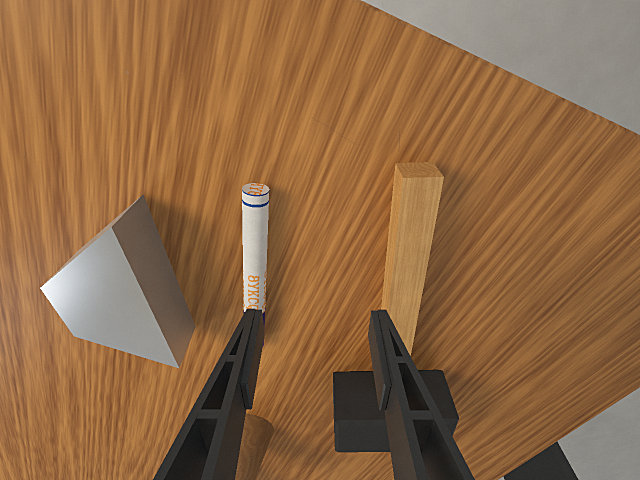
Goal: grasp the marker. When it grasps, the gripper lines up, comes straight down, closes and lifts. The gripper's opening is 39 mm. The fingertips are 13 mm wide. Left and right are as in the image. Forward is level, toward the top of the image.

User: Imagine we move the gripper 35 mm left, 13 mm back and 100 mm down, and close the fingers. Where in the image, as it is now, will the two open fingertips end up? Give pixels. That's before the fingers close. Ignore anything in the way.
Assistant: [231, 216] and [292, 217]

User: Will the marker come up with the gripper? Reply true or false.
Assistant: true
